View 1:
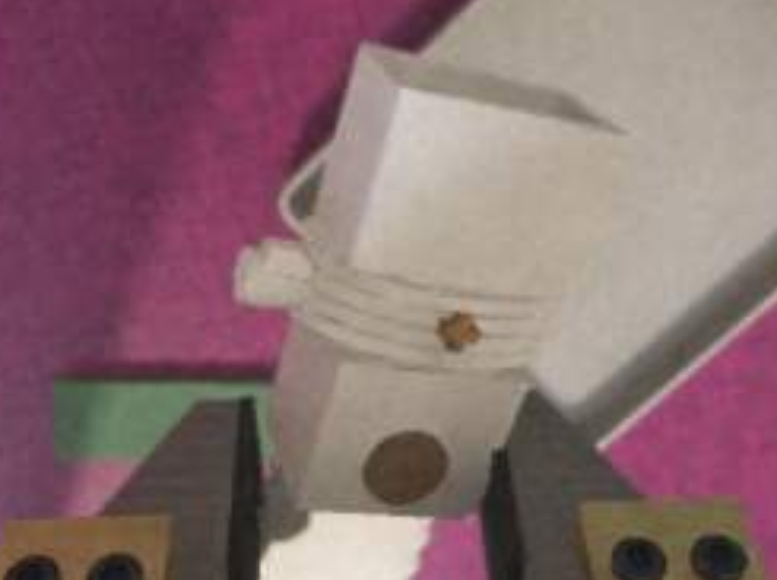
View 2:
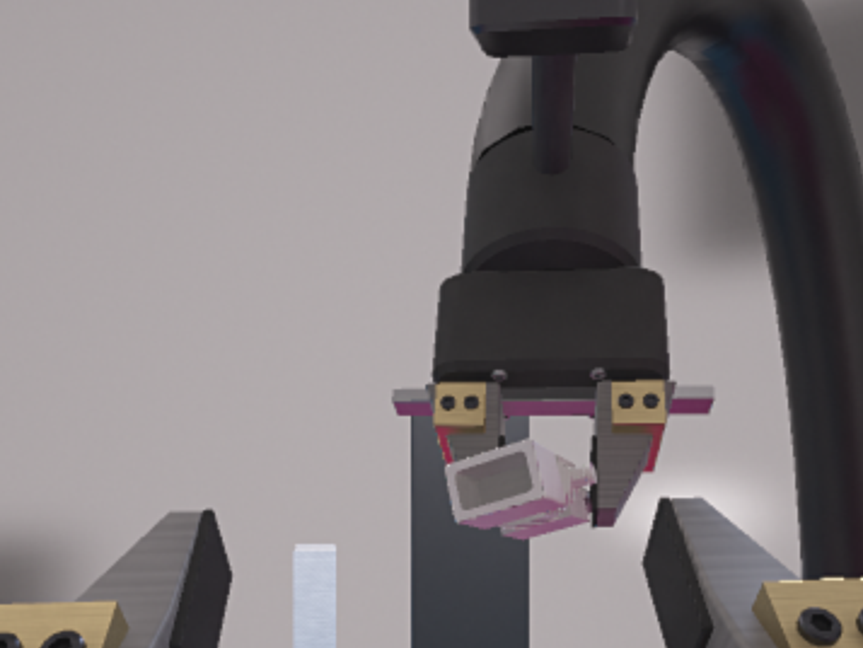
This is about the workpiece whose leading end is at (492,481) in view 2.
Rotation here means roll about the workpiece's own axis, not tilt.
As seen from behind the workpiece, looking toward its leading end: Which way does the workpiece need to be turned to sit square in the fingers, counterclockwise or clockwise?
counterclockwise
